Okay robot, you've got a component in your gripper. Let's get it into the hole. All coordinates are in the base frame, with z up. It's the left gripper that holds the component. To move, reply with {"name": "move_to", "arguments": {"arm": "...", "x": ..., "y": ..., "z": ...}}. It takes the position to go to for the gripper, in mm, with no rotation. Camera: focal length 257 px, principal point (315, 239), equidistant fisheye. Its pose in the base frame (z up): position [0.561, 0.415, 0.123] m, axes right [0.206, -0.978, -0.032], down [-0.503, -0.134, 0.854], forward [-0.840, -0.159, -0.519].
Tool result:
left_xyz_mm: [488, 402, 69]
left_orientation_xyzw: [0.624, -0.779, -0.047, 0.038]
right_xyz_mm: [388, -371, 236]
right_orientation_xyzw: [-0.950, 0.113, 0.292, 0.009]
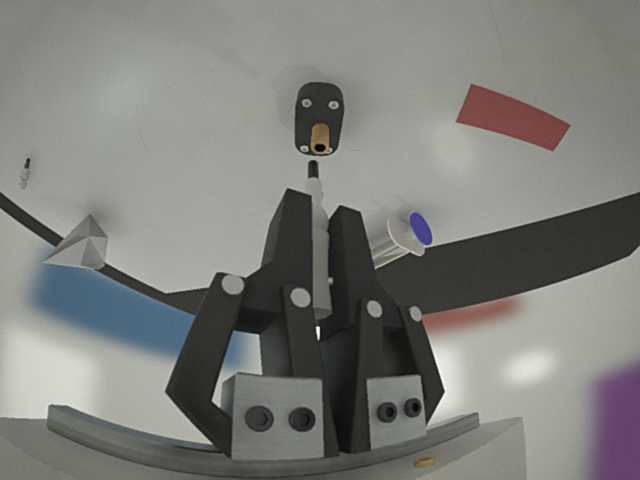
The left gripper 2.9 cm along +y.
{"name": "move_to", "arguments": {"arm": "left", "x": 488, "y": 431, "z": 69}}
